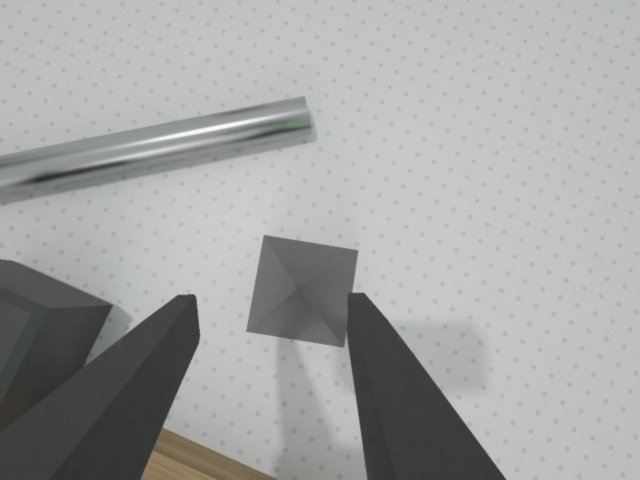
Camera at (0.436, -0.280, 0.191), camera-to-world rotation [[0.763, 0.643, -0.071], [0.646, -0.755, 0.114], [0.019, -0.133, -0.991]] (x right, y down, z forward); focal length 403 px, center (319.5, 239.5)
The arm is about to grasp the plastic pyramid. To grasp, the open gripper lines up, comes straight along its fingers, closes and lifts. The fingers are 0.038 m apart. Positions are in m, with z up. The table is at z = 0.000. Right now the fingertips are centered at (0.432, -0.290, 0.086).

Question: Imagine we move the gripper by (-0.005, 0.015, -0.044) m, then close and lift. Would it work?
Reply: Yes
